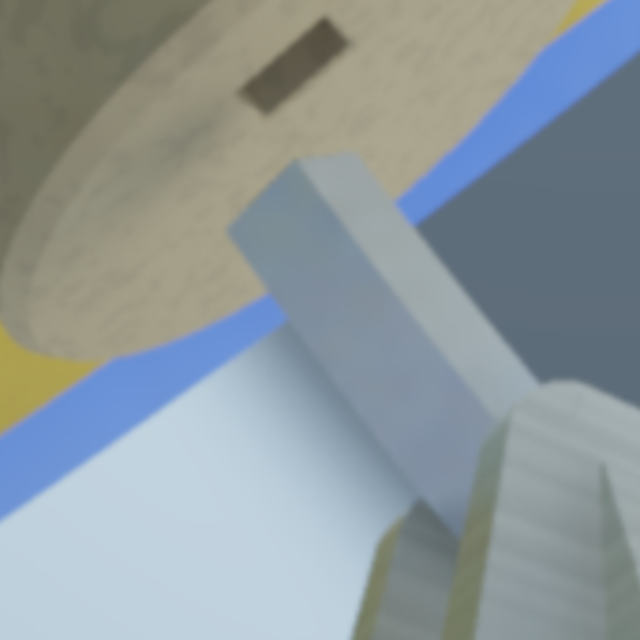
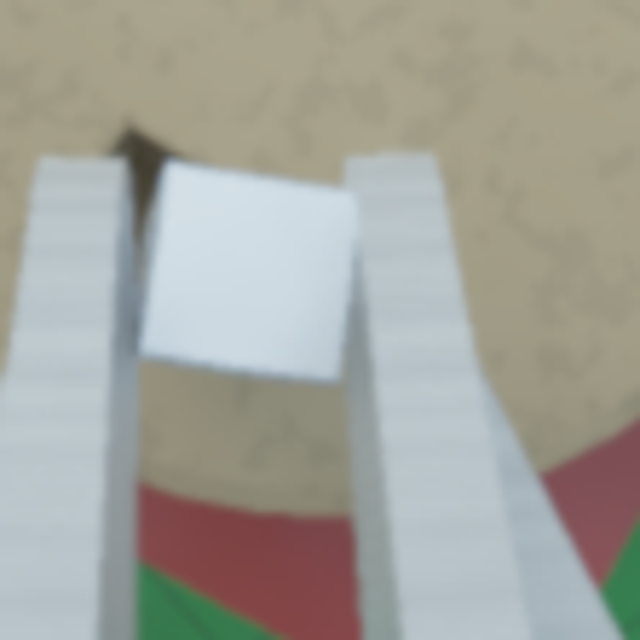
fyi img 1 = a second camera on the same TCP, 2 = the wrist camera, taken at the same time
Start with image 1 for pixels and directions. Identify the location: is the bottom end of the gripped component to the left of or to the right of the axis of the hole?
left
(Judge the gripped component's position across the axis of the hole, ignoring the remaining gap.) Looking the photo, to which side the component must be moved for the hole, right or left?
Right
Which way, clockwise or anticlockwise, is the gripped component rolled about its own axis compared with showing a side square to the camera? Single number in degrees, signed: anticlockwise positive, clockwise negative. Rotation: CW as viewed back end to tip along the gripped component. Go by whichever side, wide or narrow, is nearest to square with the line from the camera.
29.7
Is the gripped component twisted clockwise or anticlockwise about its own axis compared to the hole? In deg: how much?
anticlockwise, 21.9°
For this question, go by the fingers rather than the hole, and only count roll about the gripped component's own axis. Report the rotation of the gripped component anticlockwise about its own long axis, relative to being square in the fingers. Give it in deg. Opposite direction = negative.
-9.7
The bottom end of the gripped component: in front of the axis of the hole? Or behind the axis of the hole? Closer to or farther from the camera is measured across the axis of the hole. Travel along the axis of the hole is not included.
in front
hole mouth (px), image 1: (295, 70)
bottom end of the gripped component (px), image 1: (290, 189)
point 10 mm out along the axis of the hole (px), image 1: (365, 154)
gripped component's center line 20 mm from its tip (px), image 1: (434, 380)
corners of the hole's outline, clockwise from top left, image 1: (233, 95), (325, 16), (353, 47), (268, 121)
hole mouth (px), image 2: (152, 220)
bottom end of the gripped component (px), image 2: (206, 300)
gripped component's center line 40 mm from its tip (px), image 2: (249, 275)
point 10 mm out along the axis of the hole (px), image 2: (149, 205)
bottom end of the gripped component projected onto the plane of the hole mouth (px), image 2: (206, 308)
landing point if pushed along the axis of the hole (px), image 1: (227, 110)
